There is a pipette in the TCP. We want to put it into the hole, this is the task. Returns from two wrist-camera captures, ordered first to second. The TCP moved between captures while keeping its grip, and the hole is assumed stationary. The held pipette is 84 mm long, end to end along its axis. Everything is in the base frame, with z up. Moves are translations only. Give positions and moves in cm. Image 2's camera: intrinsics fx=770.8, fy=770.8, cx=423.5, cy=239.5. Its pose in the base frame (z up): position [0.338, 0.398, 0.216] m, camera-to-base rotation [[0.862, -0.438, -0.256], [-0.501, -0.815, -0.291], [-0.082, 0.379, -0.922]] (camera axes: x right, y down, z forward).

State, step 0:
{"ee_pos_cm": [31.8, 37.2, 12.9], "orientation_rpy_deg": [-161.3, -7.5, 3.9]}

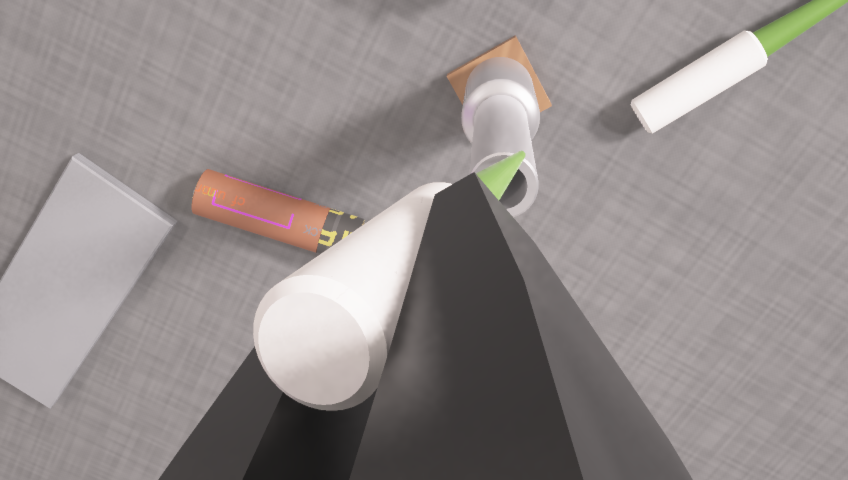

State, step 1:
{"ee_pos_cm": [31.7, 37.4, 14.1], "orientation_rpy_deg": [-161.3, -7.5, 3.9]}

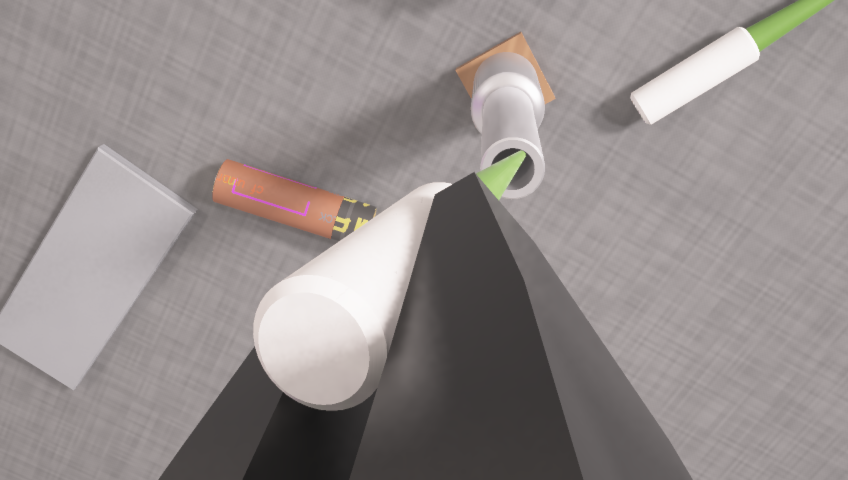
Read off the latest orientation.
[-161.3, -7.5, 3.9]

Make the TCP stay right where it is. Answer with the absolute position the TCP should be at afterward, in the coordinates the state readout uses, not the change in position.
[31.7, 37.4, 14.1]

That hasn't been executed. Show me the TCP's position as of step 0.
[31.8, 37.2, 12.9]
